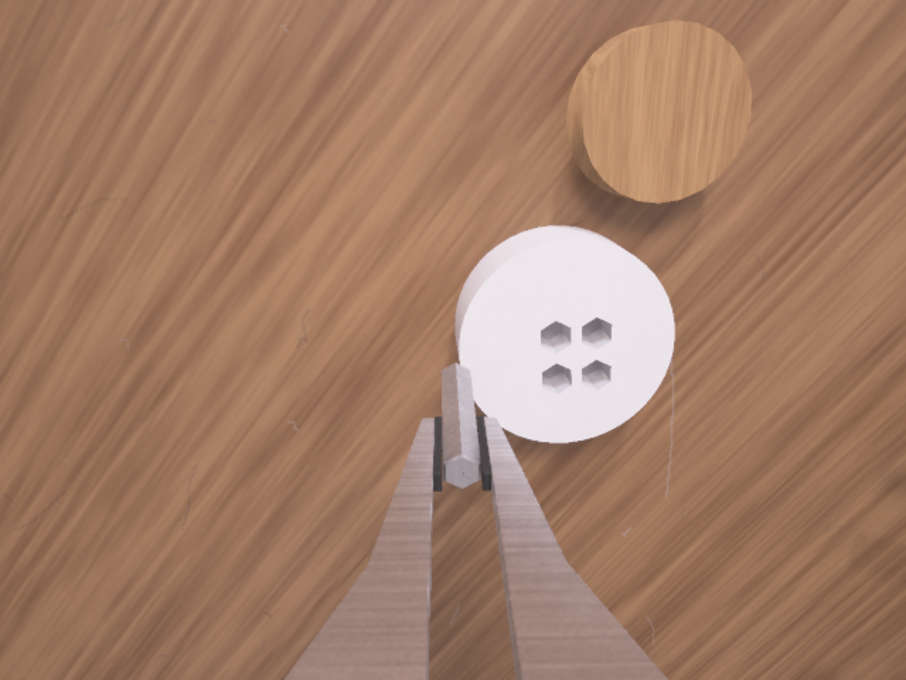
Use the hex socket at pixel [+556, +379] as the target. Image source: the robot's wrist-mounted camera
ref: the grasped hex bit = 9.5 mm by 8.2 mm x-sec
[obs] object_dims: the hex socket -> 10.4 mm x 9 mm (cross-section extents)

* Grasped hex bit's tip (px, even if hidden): [455, 376]
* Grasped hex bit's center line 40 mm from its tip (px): [460, 456]
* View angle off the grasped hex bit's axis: 27°
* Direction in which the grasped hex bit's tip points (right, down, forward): [-0.02, -0.40, 0.92]
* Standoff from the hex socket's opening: 6.7 mm
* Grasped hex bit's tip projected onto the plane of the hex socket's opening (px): [454, 367]

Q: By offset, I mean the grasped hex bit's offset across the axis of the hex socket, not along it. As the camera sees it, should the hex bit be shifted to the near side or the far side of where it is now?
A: the far side

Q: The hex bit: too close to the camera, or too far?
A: Too close

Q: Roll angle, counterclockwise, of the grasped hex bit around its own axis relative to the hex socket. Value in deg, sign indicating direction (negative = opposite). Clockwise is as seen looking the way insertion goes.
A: -4

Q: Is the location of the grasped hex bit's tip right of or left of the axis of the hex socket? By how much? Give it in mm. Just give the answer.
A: Left, 27.8 mm

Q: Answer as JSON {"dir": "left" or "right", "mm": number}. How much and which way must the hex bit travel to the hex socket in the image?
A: {"dir": "right", "mm": 27.8}

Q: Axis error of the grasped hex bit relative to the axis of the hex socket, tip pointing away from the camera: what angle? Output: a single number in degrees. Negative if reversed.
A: -3

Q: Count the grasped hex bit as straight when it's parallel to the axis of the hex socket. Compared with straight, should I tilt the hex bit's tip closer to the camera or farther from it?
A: Farther from the camera.

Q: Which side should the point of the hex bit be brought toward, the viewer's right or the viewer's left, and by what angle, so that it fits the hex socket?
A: The viewer's left, 3°

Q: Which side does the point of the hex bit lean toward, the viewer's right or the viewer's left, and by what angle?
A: The viewer's right, 3°
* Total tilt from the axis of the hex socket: 4°
